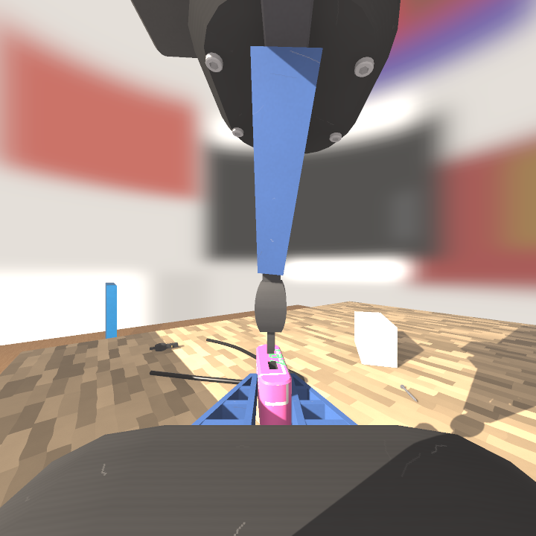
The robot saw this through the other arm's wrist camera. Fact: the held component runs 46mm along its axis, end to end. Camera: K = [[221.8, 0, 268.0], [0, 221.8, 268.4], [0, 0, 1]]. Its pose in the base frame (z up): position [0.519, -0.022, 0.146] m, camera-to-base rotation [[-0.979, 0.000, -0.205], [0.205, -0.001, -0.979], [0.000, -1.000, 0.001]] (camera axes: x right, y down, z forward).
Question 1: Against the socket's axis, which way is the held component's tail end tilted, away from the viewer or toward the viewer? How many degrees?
toward, 1.2°

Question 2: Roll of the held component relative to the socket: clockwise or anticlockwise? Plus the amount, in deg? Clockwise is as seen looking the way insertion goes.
Hard to tell from this view: somewhere between 21.0° clockwise and 8.0° anticlockwise. A closer look or another angle would help.

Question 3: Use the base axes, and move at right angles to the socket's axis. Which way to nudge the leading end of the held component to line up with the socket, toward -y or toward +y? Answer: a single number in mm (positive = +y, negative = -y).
-1

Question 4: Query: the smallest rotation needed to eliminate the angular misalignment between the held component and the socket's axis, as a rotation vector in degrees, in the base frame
[1, 0, 0]

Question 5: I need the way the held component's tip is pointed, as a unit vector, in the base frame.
[0.00, -0.05, -1.00]

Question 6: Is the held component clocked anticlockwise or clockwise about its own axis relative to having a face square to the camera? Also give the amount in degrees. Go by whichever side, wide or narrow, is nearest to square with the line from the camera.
Hard to tell from this view: somewhere between 13.0° clockwise and 16.0° anticlockwise. I'd look again from closer, or from another side.

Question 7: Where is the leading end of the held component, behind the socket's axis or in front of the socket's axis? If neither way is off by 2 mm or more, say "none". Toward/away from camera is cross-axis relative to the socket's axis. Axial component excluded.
none

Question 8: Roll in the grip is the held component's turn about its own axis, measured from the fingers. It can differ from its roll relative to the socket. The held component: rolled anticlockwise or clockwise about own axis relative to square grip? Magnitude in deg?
Hard to tell from this view: probably between 22.0° clockwise and 8.0° anticlockwise. A closer look or another angle would help.

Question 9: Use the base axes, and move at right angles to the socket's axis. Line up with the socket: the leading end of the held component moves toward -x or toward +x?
-x

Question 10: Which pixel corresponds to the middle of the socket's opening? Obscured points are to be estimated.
[272, 365]

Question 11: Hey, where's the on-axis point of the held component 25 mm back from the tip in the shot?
[271, 284]

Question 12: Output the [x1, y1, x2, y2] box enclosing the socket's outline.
[267, 361, 278, 369]

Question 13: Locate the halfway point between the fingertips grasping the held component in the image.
[271, 273]

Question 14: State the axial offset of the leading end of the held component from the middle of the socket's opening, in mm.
6 mm

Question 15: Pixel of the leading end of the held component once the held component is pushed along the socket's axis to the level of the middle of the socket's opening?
[271, 366]

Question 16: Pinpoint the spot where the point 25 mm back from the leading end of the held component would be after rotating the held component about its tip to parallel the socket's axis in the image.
[271, 284]
